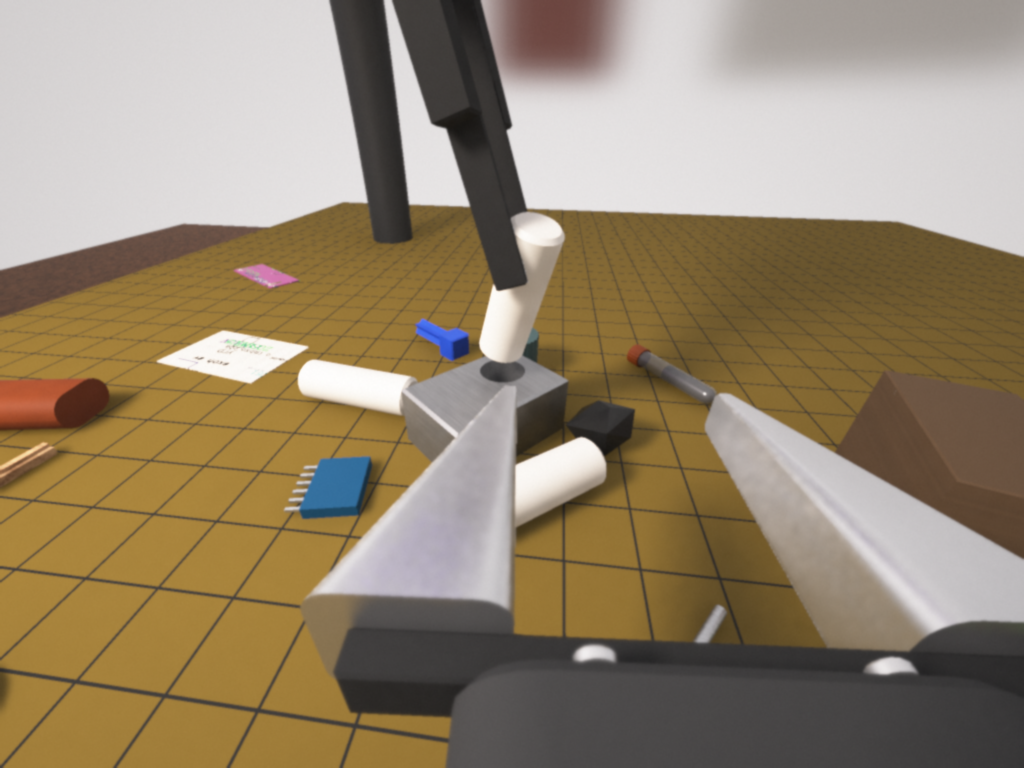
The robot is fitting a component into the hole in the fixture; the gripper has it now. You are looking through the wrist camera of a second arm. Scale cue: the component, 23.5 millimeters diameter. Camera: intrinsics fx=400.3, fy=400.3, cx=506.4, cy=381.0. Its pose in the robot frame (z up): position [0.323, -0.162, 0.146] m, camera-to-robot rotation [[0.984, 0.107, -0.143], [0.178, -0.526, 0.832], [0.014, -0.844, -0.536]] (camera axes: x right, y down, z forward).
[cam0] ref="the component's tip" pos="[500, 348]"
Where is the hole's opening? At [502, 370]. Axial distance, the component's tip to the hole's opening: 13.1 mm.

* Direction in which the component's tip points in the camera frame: [-0.22, 0.64, 0.74]
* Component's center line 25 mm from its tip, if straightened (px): [501, 304]
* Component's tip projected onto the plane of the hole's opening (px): [500, 370]
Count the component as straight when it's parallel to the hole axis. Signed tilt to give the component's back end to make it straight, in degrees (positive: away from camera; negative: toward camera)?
+16.7°
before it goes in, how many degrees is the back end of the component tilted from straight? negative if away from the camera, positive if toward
+16.7°
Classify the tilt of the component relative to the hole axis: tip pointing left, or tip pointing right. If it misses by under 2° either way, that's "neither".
Left
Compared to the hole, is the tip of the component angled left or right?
Left.
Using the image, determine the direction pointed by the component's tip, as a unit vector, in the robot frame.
[-0.26, 0.24, -0.94]
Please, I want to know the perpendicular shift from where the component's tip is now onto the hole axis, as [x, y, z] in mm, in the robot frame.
[1.0, -0.1, 0.0]
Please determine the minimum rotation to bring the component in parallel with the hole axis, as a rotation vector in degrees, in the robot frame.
[-14, -15, 0]
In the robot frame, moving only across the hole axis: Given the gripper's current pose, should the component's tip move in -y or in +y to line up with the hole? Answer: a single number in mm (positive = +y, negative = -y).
-0.1
